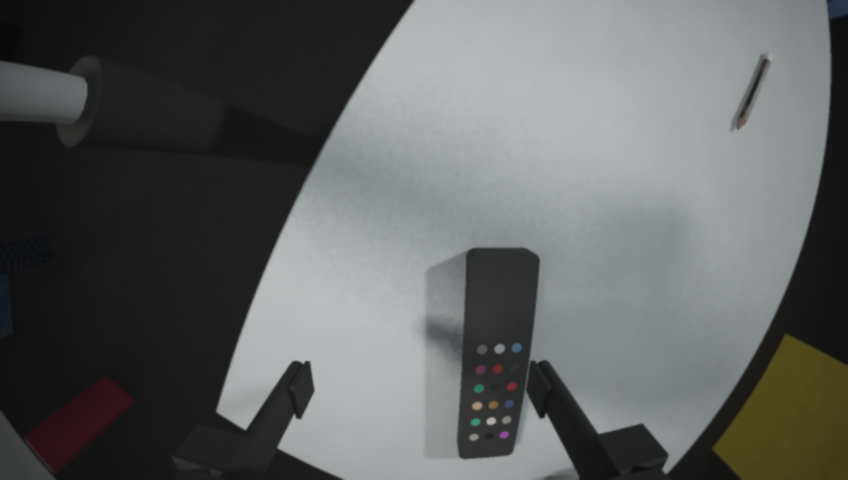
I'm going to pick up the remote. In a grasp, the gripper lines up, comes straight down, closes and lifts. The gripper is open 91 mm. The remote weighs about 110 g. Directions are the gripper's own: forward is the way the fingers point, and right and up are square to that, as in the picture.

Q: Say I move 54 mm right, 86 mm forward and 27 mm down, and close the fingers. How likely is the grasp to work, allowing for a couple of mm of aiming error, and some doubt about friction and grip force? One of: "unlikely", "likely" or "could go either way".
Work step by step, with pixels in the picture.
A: Open fingertips: (432, 345) and (559, 339)
Their height above the table: 14 mm
Way in: clear.
The fingers overlap it by 4 mm from their tips.
Width at the pads: 45 mm
Once gripped, the pads press on it head-on.
Weight: about 110 g
Center of mass: (494, 367), 21 mm horizontally from the middle of where it's gripped
The pads can hold that.
Answer: likely
